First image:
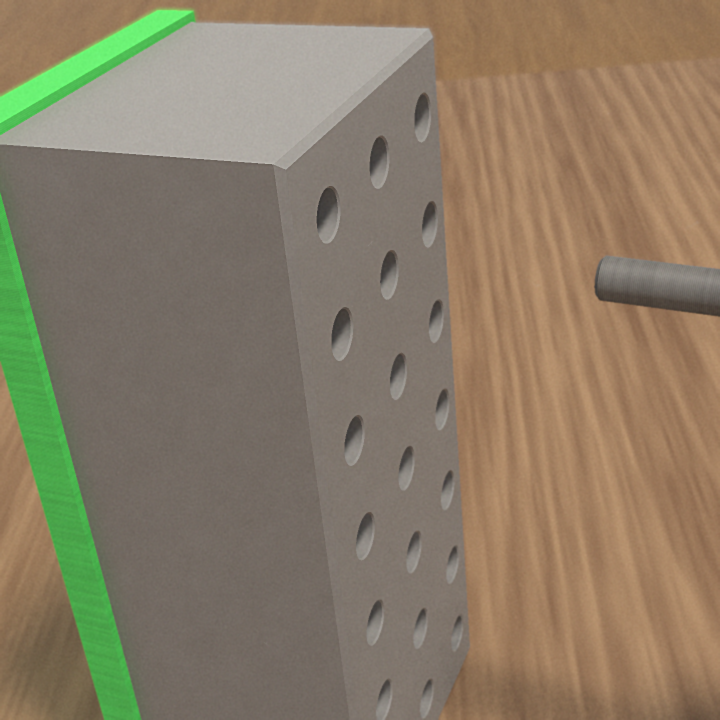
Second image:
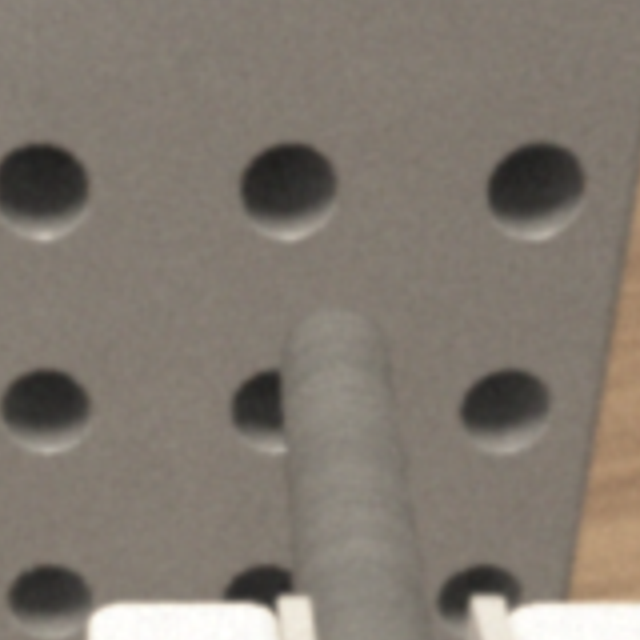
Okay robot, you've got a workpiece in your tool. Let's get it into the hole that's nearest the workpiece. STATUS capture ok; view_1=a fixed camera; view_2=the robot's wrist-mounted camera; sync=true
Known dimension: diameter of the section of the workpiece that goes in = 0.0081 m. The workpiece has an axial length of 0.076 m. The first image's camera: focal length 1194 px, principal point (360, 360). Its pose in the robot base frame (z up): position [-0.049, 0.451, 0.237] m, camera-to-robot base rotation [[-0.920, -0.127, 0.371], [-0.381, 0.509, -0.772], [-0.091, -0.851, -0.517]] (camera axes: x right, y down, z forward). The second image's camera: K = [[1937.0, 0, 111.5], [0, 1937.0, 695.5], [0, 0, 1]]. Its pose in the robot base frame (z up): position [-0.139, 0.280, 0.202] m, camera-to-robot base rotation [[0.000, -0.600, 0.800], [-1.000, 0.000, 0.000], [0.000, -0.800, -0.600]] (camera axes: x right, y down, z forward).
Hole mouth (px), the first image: (389, 274)
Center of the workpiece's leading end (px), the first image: (599, 277)
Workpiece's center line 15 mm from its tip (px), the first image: (684, 288)
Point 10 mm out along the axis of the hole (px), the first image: (438, 280)
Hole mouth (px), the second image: (288, 191)
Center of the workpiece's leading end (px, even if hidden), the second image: (333, 352)
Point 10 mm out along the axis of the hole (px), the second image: (296, 235)
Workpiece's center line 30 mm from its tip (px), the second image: (357, 572)
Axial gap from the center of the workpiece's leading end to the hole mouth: 0.0403 m
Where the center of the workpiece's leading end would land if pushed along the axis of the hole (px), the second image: (293, 151)
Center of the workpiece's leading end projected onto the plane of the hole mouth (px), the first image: (388, 256)
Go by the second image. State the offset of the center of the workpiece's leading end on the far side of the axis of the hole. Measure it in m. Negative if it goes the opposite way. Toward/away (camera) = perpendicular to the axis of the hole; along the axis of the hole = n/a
-0.0037
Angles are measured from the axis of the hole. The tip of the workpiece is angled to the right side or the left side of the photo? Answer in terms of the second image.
It is angled to the right side.
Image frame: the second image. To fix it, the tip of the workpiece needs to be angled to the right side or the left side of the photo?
It needs to be angled to the left side.
